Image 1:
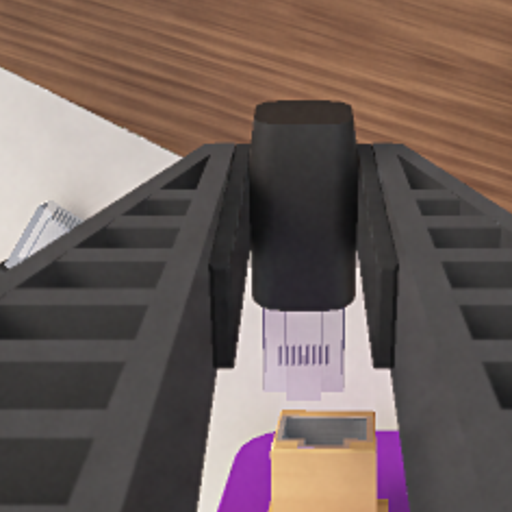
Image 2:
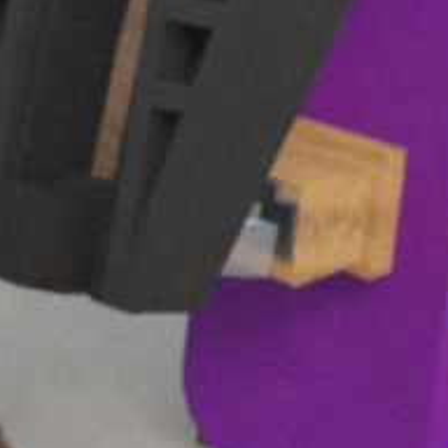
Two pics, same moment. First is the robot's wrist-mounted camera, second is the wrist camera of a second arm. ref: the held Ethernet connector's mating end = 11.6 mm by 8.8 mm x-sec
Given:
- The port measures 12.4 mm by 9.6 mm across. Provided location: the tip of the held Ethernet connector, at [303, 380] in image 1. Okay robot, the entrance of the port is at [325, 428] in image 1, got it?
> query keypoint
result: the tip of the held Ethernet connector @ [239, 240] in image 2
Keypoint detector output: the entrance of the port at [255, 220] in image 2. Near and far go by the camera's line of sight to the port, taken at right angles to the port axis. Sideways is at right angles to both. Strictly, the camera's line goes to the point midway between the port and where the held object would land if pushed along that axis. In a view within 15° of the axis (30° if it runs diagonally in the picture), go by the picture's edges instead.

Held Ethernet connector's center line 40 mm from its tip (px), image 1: [303, 122]
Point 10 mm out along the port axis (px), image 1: [324, 364]
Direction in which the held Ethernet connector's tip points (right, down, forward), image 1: [0.00, 0.93, 0.37]
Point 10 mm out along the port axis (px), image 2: [208, 234]
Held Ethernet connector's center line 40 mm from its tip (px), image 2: [21, 230]
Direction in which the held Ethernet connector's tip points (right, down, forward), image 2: [0.58, 0.20, 0.79]
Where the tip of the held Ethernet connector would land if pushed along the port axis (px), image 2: [273, 230]
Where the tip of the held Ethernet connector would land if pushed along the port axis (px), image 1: [304, 427]

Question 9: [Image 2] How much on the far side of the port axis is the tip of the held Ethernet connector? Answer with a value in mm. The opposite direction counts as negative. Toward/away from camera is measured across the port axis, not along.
-2.5

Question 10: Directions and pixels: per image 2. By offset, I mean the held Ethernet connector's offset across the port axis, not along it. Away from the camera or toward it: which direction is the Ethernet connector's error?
Toward the camera.

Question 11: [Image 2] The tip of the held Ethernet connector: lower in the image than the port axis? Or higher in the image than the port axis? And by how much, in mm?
Lower, 2.0 mm

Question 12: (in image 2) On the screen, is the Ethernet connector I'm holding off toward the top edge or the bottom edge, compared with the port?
bottom

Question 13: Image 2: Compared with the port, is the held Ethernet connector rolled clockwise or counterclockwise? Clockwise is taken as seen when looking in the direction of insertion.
Counterclockwise

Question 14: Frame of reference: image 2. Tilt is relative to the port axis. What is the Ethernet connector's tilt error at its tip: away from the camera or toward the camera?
The tip is off by 5° away from the camera.

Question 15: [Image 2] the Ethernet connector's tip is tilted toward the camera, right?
no

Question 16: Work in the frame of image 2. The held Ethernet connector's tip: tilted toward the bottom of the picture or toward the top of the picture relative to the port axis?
Down

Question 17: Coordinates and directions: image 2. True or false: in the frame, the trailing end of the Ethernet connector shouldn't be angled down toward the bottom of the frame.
False

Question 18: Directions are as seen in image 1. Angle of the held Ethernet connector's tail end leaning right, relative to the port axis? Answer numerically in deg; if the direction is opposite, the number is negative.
1
